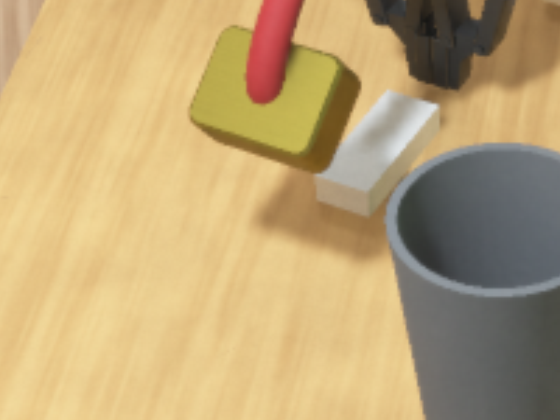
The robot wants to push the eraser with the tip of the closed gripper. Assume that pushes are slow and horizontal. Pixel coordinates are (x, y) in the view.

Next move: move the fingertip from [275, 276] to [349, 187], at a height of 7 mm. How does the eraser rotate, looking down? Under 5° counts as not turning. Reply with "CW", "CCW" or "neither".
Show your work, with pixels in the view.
In the view, it goes mostly up.
The center of mass is at [378, 152].
The push's line passes through the center of mass.
Pushing up, through the center of mass, slides it with almost no turn.
Answer: neither
